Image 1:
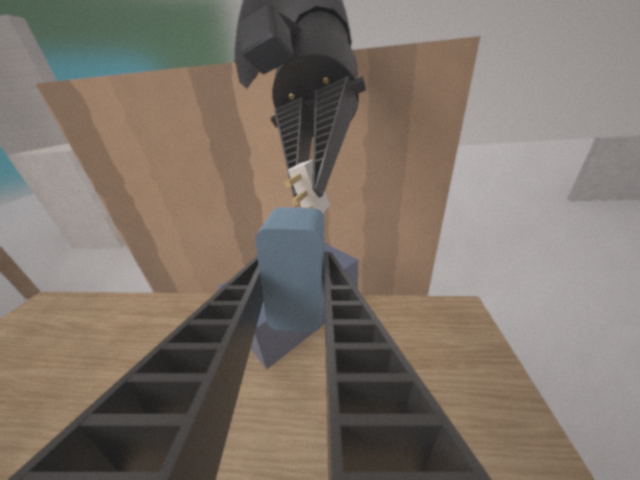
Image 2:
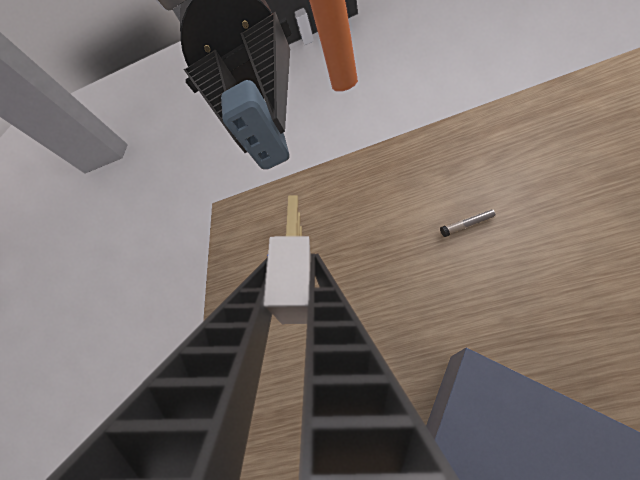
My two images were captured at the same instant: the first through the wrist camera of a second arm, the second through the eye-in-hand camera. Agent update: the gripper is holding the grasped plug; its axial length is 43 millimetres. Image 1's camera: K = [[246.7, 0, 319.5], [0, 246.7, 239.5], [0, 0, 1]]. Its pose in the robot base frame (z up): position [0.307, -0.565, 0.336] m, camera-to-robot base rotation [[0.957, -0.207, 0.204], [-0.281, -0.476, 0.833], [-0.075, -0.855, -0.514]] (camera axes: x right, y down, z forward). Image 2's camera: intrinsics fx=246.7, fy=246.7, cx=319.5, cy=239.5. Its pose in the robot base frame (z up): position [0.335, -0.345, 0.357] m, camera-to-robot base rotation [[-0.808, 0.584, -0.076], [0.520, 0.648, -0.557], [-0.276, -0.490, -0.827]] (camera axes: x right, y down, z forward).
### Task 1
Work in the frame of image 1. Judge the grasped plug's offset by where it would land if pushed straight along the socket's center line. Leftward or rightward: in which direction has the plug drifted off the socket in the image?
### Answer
Leftward
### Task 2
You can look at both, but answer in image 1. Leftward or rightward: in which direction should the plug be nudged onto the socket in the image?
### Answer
Rightward
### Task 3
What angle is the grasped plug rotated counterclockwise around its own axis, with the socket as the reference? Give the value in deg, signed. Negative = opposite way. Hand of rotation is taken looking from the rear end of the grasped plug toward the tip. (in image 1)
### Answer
-19
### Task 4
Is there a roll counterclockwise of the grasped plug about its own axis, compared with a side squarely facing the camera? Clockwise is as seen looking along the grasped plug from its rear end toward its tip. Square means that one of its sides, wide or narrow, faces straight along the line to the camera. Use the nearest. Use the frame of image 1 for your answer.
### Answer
Yes
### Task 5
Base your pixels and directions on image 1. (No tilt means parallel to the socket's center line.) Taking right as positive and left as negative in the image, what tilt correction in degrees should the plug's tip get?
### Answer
12°
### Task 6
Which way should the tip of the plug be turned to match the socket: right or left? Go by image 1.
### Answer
Right
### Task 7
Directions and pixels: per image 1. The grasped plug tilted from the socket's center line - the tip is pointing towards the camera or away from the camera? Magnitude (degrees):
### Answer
5° away
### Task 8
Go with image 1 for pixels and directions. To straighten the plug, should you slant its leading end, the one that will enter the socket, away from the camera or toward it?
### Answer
toward
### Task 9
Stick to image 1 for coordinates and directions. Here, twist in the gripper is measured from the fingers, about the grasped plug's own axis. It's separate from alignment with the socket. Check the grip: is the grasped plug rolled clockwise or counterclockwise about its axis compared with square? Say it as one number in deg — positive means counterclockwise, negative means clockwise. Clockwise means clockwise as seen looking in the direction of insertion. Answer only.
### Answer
0
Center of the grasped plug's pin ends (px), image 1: (294,202)
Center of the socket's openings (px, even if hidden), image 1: (307,249)
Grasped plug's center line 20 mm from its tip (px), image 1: (305,193)
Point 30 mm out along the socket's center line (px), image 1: (313,221)
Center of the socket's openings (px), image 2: (252,141)
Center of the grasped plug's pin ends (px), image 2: (296,214)
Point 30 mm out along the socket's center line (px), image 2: (258,179)
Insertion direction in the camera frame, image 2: [-0.24, -0.84, 0.49]
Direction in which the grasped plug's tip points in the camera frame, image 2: [-0.01, -0.89, 0.45]
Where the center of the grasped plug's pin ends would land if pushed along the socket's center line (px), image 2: (275,129)
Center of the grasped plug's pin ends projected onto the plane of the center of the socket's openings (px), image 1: (272,247)
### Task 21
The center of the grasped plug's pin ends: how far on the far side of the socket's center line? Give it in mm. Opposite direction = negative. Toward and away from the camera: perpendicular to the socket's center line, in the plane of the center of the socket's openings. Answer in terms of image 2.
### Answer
-5.6
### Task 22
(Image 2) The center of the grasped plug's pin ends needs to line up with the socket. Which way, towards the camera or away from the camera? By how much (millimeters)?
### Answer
5.6 mm away
